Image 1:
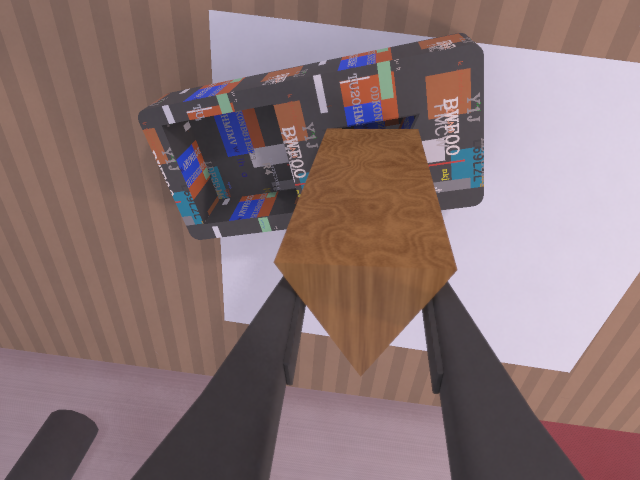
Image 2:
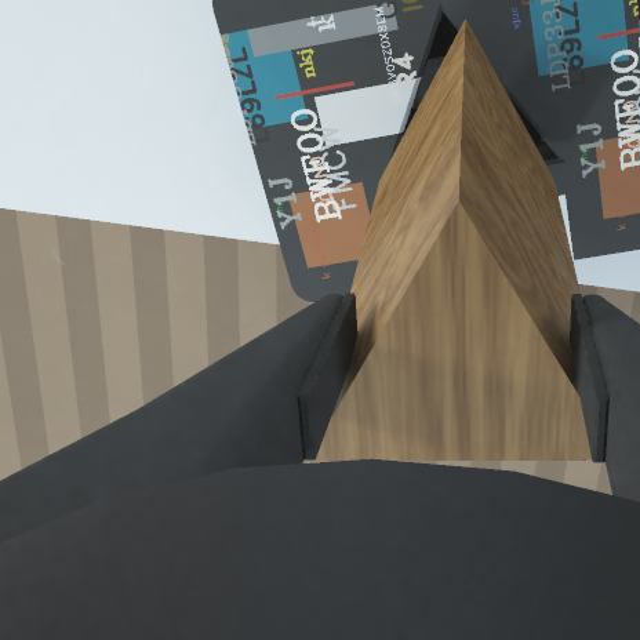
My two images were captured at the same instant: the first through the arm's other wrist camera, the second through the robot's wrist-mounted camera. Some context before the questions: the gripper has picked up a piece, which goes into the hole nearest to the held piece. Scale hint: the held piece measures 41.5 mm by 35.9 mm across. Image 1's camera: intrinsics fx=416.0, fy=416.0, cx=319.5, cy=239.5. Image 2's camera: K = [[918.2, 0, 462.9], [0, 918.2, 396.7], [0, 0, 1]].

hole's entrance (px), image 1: (373, 148)
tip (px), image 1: (371, 154)
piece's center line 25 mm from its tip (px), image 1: (370, 173)
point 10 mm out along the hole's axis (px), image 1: (373, 156)
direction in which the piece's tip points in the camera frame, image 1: [0.12, -0.50, 0.85]
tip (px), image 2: (466, 129)
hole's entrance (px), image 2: (462, 123)
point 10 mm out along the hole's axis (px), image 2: (461, 132)
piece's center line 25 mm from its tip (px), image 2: (465, 163)
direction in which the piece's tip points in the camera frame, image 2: [0.01, -0.53, 0.85]
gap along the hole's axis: 7 mm
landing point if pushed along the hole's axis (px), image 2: (466, 123)
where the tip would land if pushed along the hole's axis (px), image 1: (371, 148)

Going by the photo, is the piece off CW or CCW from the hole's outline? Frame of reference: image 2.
It's off 10° CW.

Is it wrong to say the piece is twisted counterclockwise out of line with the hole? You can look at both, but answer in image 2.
Yes

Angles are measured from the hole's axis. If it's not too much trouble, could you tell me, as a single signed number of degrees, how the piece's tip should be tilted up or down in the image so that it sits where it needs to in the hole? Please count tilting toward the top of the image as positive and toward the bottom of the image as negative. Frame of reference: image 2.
-4°

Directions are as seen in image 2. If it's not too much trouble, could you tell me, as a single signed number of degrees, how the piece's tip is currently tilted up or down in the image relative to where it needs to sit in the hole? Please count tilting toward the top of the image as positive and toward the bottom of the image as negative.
+4°

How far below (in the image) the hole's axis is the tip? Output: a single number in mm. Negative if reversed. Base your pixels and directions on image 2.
0

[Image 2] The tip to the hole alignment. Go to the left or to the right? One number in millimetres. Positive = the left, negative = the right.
1

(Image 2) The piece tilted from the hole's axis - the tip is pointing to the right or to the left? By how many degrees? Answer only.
1 degree left
